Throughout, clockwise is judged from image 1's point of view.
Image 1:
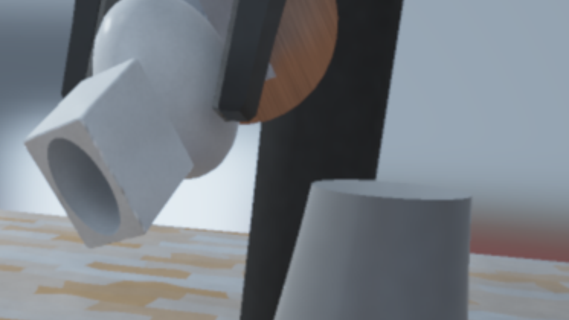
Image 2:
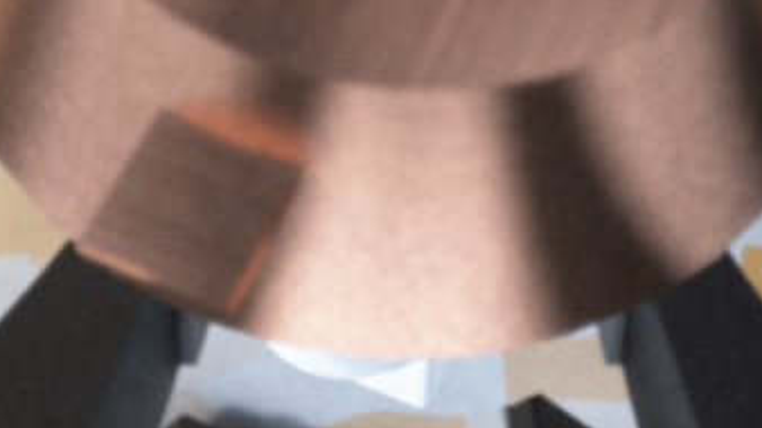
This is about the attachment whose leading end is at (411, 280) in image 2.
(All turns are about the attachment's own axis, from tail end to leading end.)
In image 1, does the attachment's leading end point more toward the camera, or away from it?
toward

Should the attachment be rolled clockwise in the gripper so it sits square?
yes
